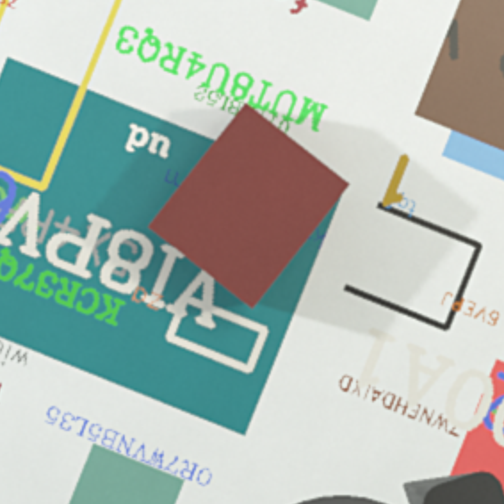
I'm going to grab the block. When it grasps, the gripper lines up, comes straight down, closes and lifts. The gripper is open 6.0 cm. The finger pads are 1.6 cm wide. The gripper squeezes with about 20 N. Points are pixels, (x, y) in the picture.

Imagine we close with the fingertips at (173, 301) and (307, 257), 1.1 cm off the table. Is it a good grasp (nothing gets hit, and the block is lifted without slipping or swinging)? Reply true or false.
false
